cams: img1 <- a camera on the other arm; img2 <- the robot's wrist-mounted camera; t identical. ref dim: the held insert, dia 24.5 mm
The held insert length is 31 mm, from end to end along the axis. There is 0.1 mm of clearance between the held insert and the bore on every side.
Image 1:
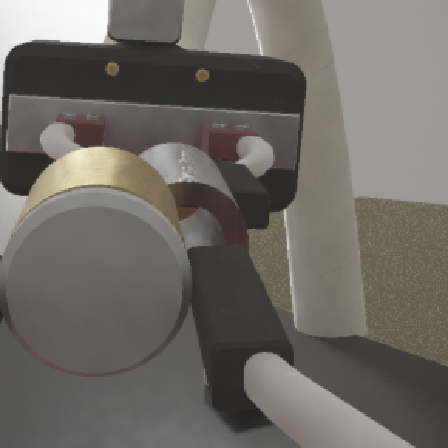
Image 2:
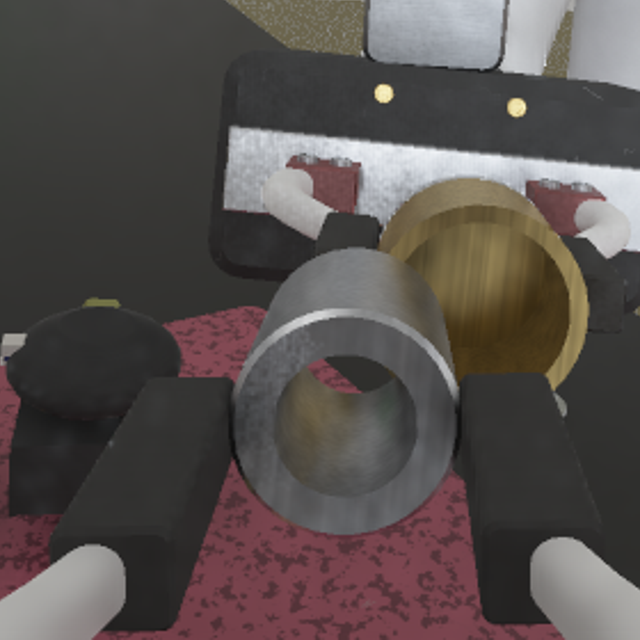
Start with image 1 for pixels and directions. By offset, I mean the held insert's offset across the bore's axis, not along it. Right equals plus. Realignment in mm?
-16.1 mm
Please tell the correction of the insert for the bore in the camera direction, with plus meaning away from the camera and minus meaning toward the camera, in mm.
-5.8 mm
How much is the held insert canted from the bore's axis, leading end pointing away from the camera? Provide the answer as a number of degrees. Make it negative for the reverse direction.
1
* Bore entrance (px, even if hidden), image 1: (100, 221)
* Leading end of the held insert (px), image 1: (185, 242)
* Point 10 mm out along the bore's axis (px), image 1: (102, 204)
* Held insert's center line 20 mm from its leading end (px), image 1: (176, 207)
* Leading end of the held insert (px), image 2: (355, 338)
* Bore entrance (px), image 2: (479, 313)
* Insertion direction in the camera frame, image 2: [-0.02, -0.06, 1.00]
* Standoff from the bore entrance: 0.0003 m
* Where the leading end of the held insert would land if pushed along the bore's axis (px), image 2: (355, 337)
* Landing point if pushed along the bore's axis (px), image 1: (186, 242)
